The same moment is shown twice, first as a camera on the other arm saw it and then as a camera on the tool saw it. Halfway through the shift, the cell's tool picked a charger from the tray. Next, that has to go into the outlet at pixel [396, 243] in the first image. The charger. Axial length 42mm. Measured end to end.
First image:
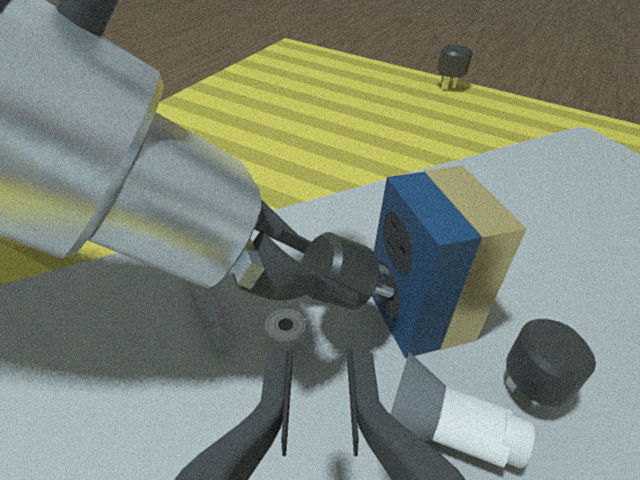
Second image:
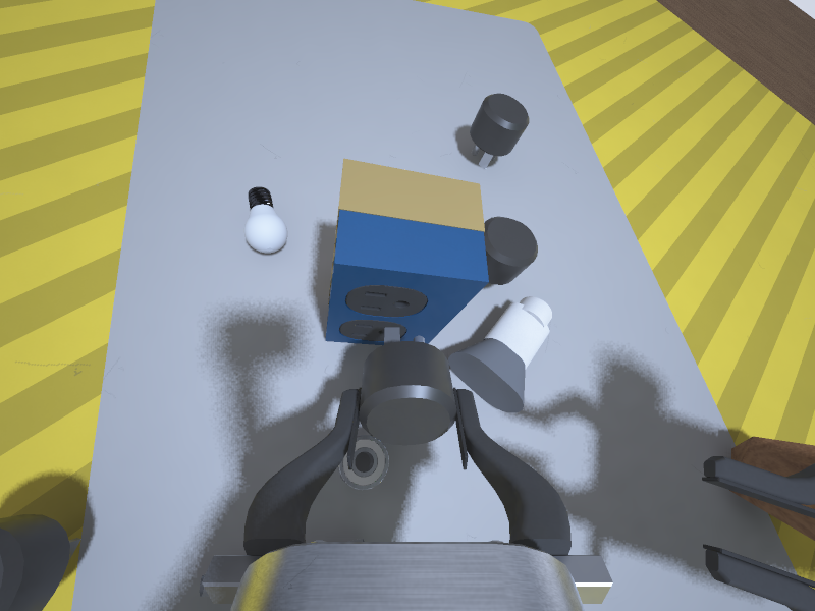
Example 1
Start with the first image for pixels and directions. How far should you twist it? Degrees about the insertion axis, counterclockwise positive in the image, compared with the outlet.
-14
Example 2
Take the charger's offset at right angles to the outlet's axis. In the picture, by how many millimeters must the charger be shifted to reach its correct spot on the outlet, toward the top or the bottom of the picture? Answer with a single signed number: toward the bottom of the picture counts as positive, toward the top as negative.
-19.5 mm
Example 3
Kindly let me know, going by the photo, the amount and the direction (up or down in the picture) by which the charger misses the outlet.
Down, 19.5 mm
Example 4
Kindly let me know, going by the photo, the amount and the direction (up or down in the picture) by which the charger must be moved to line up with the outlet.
Up, 19.5 mm
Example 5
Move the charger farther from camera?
No
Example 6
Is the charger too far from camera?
Yes
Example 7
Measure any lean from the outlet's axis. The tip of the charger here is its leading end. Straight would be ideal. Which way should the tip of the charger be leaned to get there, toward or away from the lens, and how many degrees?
Toward the lens, 20°
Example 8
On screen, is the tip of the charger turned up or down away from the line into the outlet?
down
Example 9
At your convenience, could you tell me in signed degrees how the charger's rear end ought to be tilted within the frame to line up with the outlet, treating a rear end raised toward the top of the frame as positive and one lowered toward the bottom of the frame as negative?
-24°
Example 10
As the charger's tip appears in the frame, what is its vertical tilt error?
Tip tilted down
